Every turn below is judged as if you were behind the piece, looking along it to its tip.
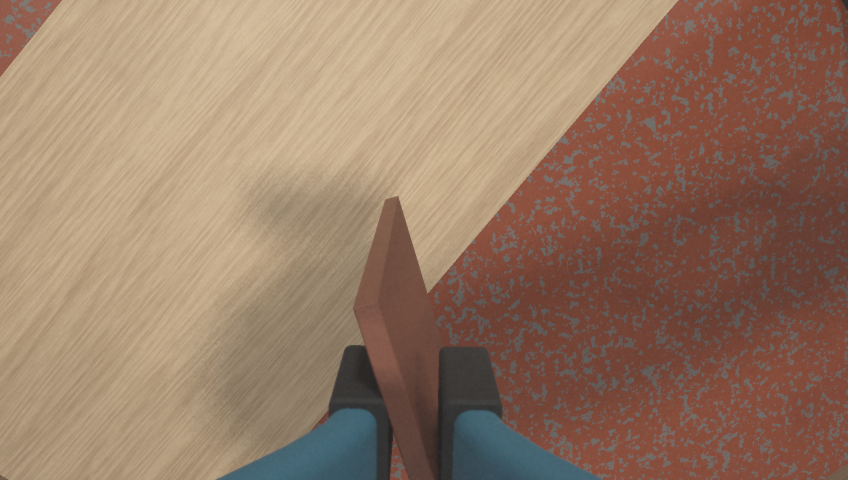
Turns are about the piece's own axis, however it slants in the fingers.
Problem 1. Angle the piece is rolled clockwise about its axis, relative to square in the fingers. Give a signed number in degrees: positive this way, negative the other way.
-17

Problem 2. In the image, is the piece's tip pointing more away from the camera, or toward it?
Away
